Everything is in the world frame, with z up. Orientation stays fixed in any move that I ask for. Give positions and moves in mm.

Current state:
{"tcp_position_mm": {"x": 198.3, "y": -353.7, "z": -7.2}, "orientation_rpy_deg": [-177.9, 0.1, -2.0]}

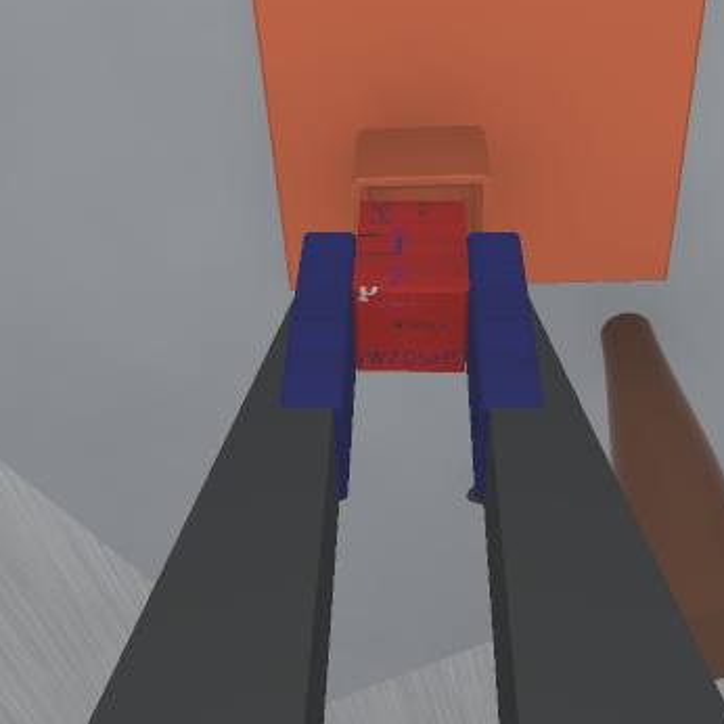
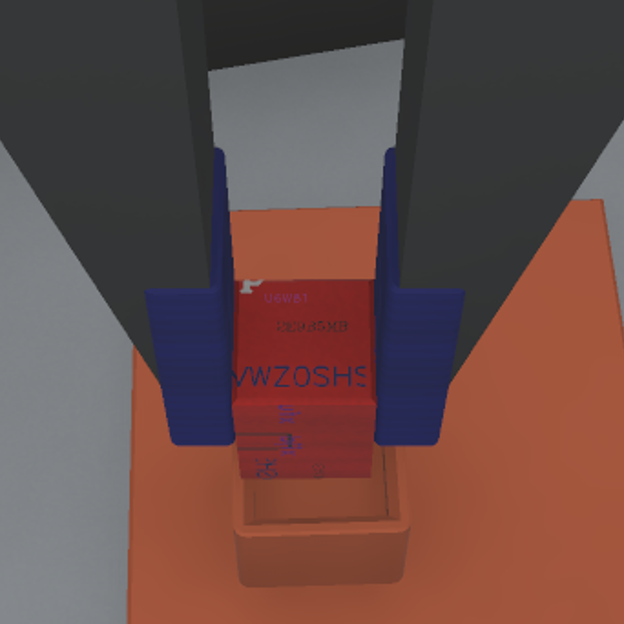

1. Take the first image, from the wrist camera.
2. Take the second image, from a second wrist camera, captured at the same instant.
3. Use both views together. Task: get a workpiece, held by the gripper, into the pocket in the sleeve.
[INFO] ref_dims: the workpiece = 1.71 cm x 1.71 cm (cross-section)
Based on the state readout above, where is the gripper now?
{"x": 198.3, "y": -353.7, "z": -7.2}
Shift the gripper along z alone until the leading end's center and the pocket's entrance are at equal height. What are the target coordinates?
{"x": 198.3, "y": -353.7, "z": -12.1}
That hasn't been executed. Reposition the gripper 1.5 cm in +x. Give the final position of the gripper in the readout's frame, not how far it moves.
{"x": 213.3, "y": -353.7, "z": -7.2}
